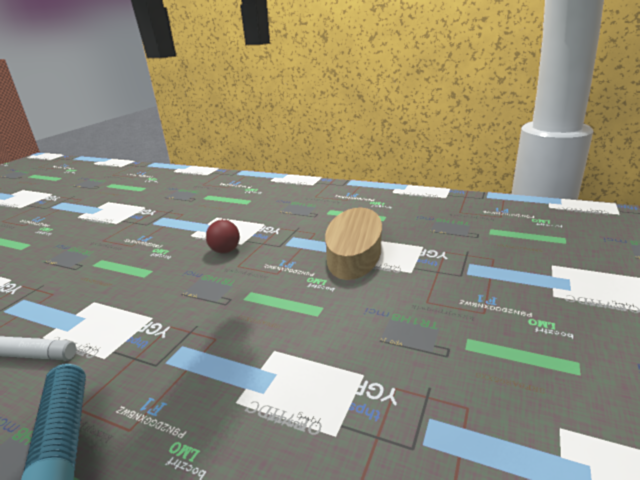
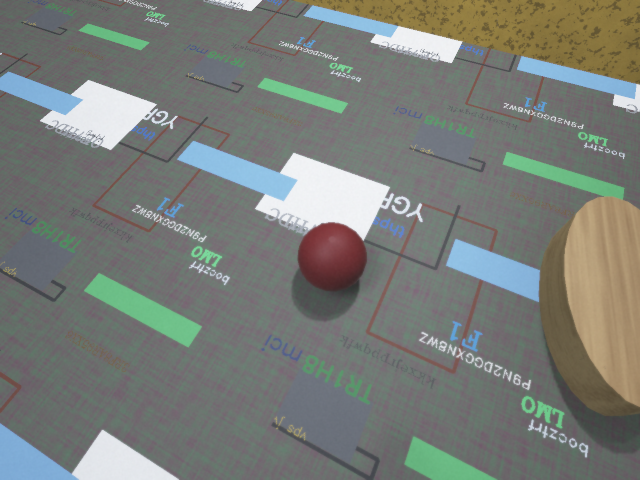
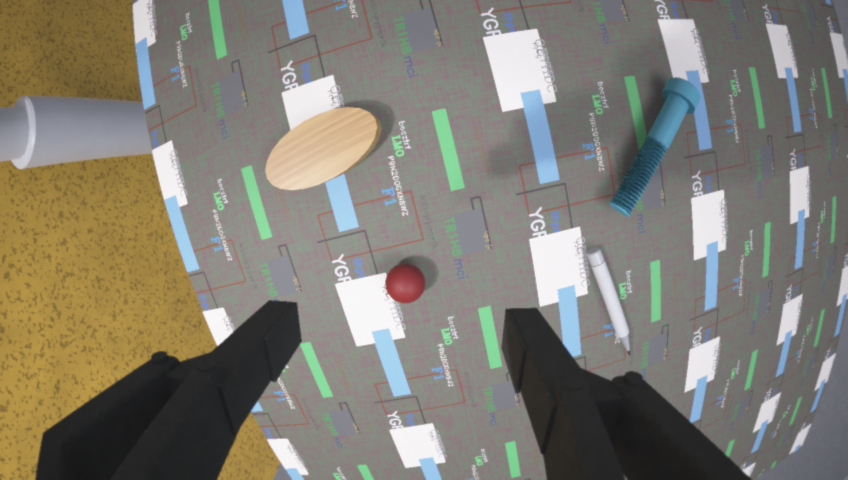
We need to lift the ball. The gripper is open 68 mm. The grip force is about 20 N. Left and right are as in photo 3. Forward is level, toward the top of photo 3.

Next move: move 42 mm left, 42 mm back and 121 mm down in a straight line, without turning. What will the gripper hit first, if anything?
Nothing
